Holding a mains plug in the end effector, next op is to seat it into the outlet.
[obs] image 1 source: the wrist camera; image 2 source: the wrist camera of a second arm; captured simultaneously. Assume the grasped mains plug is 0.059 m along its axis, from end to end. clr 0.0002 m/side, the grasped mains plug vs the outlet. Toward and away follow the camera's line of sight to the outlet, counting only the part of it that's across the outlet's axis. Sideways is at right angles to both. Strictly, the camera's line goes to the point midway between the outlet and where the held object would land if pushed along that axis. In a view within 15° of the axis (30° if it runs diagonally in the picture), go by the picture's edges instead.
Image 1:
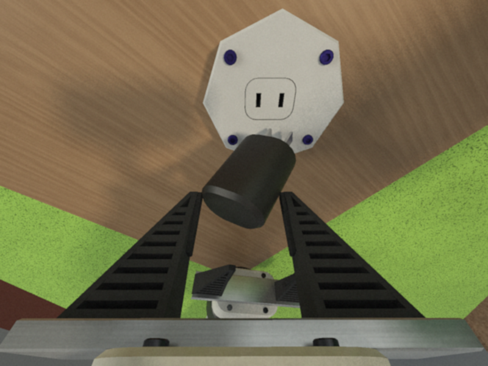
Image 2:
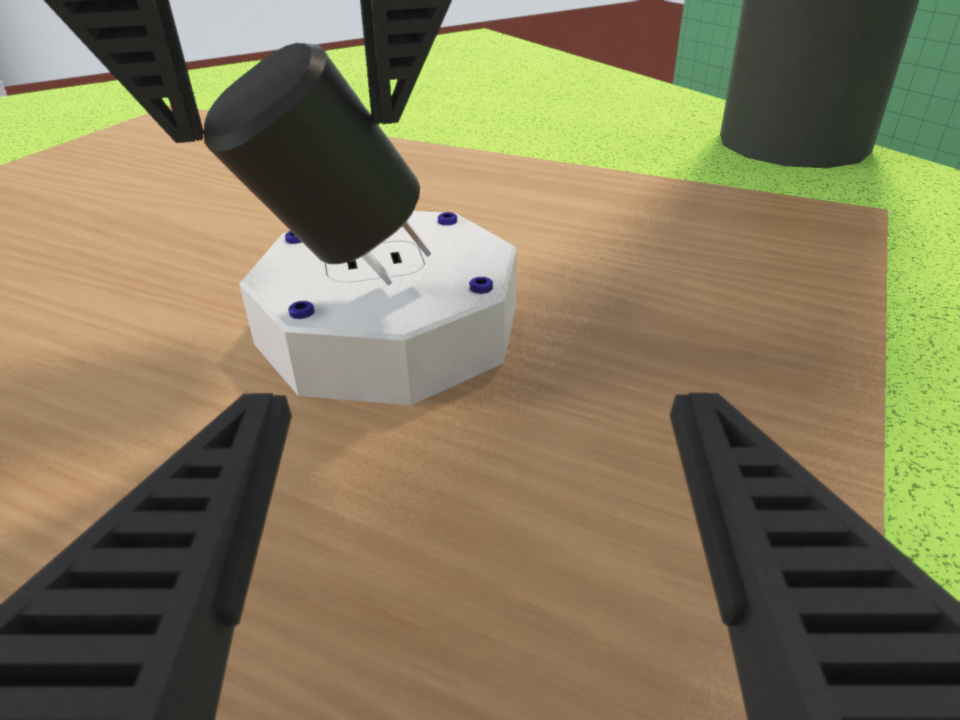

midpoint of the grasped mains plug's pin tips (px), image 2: [406, 264]
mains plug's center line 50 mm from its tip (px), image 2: [285, 121]
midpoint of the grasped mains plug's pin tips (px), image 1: [280, 134]
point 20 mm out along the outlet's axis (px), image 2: [366, 194]

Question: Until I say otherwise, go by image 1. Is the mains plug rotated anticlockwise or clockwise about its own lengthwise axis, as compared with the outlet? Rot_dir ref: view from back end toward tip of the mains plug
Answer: anticlockwise

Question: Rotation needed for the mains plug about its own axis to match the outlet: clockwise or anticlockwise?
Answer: clockwise
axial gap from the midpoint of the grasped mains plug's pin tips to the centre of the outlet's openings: 6.5 mm

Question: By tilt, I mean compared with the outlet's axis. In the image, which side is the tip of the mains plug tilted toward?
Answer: Right

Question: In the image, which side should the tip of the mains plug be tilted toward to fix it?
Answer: Left
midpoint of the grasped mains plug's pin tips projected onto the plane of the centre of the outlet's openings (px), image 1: [279, 129]
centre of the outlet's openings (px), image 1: [269, 100]

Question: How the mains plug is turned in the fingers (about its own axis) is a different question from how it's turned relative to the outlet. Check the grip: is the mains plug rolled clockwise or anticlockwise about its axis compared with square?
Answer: anticlockwise

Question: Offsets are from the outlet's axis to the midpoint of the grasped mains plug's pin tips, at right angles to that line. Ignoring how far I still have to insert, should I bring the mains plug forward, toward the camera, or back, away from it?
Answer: I should bring it forward.
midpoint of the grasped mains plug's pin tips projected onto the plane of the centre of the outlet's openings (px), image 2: [408, 285]
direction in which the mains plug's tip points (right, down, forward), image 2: [0.43, 0.50, 0.75]
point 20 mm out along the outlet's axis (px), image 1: [274, 112]
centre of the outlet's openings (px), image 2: [374, 260]

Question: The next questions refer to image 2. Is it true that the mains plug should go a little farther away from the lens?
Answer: Yes

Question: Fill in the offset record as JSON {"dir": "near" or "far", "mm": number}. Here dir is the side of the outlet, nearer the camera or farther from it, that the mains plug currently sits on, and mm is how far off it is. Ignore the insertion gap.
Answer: {"dir": "near", "mm": 16.5}

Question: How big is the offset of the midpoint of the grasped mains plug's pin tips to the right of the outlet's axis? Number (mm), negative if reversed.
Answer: 8.8
